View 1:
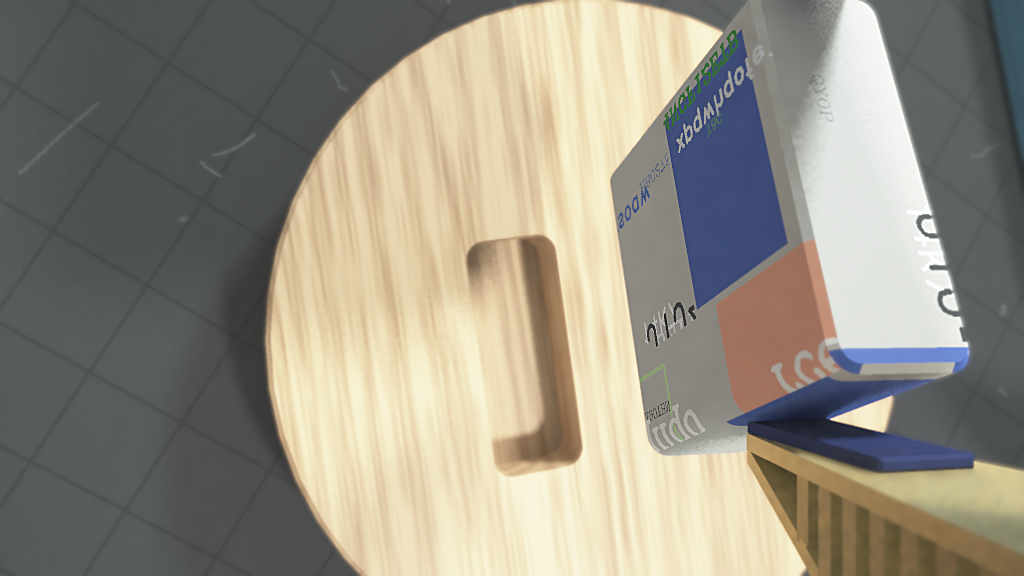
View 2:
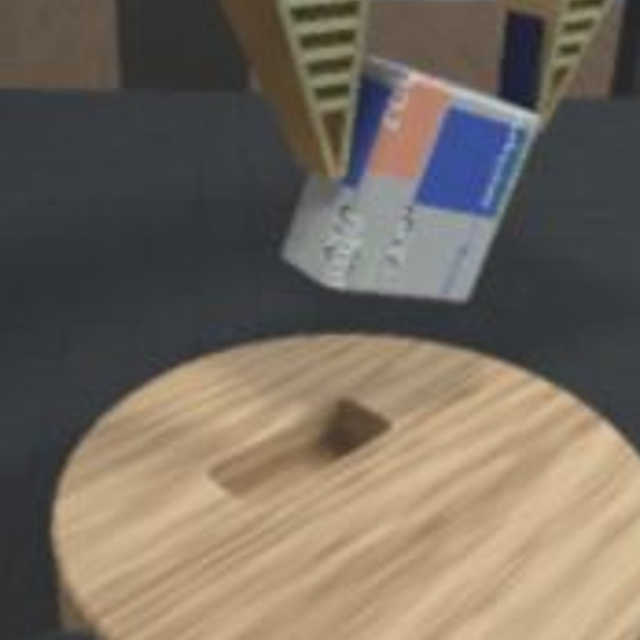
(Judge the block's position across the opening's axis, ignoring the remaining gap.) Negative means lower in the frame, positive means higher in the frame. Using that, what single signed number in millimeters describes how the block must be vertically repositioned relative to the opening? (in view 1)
-10.3 mm

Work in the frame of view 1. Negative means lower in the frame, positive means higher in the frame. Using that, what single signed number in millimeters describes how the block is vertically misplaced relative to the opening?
+10.3 mm

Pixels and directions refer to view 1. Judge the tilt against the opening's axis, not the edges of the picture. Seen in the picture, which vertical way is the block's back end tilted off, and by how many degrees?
Up, 20°

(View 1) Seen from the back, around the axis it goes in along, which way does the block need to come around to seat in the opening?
Counterclockwise

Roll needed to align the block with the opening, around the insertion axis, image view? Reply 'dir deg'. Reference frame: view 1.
ccw 8

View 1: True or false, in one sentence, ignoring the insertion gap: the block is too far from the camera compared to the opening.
True, it is too far from the camera.

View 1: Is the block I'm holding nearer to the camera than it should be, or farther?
It's farther than it should be.

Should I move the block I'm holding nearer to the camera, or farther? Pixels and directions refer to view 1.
I should move it nearer.
